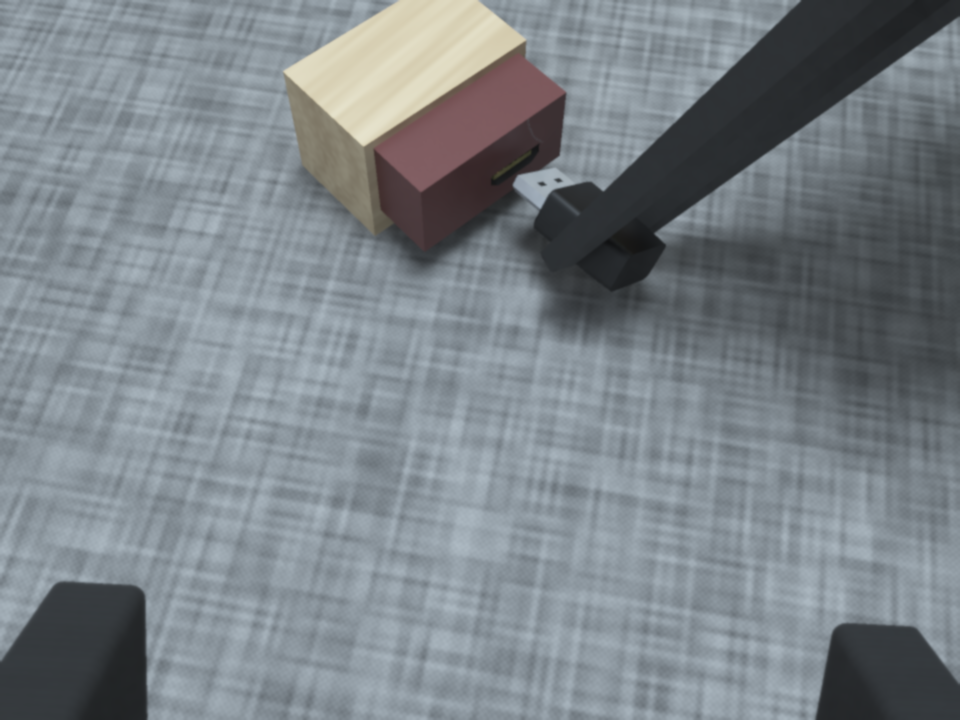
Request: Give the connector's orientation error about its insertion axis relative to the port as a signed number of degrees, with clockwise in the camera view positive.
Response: 32°
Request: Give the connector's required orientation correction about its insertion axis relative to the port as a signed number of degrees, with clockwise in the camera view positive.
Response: -32°
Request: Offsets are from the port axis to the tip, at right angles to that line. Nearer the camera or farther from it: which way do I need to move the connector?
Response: Farther from it.
